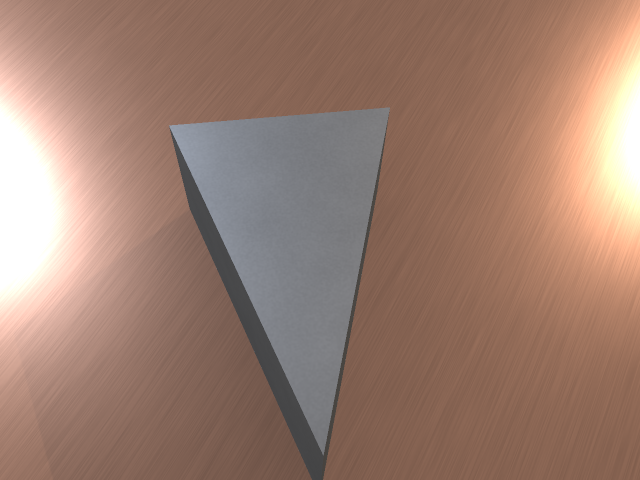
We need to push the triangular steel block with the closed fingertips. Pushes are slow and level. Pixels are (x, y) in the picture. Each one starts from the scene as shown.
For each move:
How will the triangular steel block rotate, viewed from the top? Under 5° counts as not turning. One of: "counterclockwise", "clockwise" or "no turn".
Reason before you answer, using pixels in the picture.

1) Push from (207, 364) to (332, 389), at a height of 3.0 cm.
Center of mass: (293, 250)
Looking along the push, its line passes 4.2 cm right of the center of mass.
Pushing on the right turns it counterclockwise.
Answer: counterclockwise

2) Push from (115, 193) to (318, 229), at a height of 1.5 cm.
Center of mass: (293, 250)
Looking along the push, its line passes 1.2 cm left of the center of mass.
Pushing on the left turns it clockwise.
Answer: clockwise

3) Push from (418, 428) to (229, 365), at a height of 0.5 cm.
Center of mass: (293, 250)
Looking along the push, its line passes 3.3 cm left of the center of mass.
Pushing on the left turns it clockwise.
Answer: clockwise

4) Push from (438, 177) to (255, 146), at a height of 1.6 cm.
Center of mass: (293, 250)
Looking along the push, its line passes 3.8 cm right of the center of mass.
Pushing on the right turns it counterclockwise.
Answer: counterclockwise

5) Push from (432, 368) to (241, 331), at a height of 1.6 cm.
Center of mass: (293, 250)
Looking along the push, its line passes 2.5 cm left of the center of mass.
Pushing on the left turns it clockwise.
Answer: clockwise

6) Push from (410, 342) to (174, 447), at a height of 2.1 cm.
Center of mass: (293, 250)
Looking along the push, its line passes 3.9 cm left of the center of mass.
Pushing on the left turns it clockwise.
Answer: clockwise
